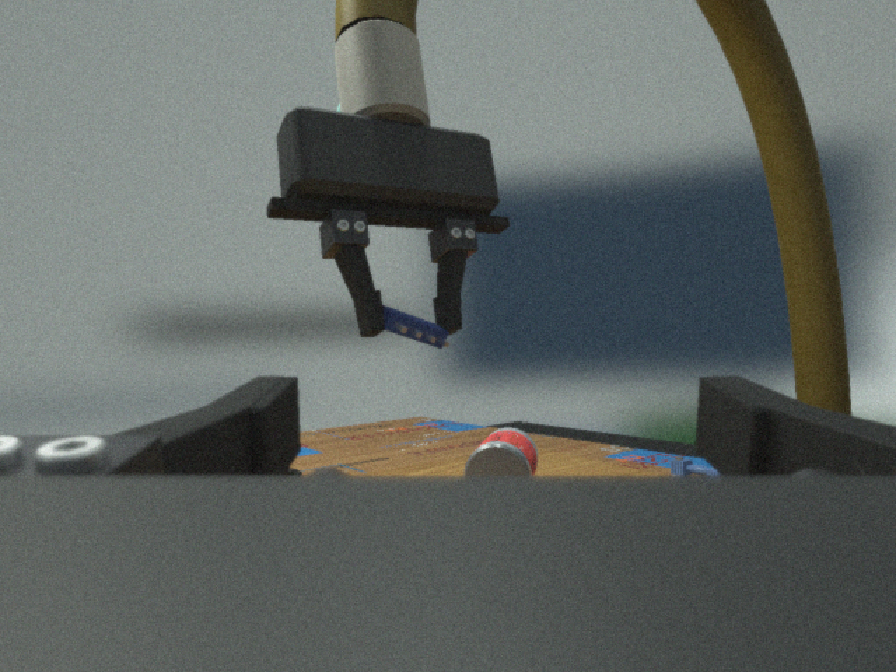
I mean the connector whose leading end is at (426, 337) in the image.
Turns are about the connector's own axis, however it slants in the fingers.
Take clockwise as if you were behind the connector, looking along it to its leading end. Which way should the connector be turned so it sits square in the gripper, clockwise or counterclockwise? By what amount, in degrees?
Clockwise, 19°
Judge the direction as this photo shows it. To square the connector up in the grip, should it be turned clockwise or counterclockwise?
Counterclockwise
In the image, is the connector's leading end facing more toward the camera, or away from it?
Toward
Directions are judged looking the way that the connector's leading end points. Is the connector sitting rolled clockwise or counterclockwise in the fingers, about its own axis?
Counterclockwise
